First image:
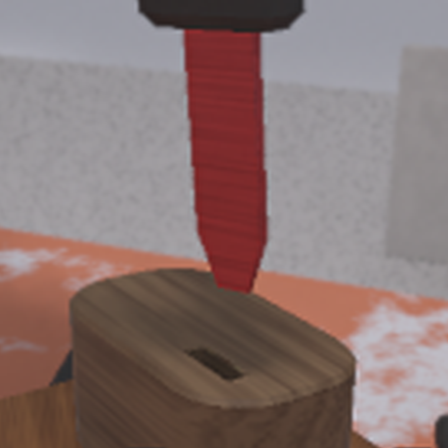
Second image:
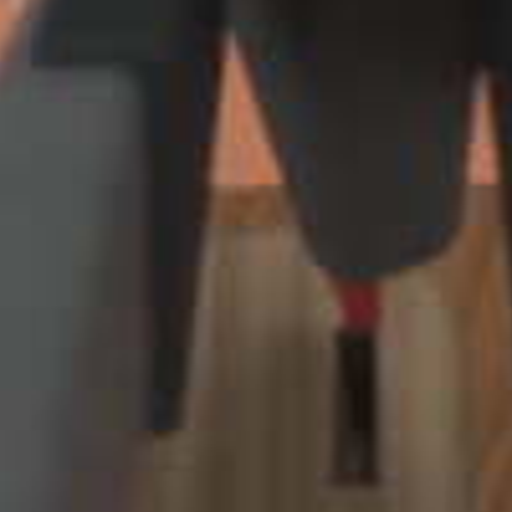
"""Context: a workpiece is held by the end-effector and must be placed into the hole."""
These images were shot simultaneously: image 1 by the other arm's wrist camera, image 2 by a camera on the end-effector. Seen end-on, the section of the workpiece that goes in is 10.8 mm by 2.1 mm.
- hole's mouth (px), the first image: (215, 362)
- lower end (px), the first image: (234, 289)
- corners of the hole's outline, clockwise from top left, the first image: (184, 350), (203, 345), (247, 374), (228, 380)
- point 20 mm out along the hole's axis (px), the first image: (216, 236)
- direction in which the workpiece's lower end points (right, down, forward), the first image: [0.03, 0.91, 0.42]
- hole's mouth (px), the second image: (354, 404)
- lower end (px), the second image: (340, 291)
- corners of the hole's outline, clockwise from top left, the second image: (333, 327), (375, 326), (376, 485), (333, 485)
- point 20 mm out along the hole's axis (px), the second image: (340, 318)
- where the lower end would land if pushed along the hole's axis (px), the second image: (349, 348)
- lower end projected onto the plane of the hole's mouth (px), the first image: (233, 372)
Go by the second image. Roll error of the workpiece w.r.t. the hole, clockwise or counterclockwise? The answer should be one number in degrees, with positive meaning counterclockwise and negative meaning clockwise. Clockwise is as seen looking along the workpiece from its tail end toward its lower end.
20
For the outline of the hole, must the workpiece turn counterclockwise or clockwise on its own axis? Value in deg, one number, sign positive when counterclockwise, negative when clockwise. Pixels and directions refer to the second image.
-20
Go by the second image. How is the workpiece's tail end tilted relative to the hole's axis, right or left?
right
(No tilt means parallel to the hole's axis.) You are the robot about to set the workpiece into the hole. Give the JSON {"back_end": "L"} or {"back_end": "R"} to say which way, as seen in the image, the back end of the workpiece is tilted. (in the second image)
{"back_end": "R"}
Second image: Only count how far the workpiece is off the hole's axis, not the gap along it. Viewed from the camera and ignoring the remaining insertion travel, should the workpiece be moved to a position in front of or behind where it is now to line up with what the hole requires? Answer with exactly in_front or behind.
in_front
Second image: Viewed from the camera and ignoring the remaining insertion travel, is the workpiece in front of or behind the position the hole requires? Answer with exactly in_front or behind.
behind
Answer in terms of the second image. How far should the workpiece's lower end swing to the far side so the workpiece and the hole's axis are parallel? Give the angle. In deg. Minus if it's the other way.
-3
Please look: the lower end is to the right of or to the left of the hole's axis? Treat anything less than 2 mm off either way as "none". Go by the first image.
right
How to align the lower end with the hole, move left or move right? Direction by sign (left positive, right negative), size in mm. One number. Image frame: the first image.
2.7
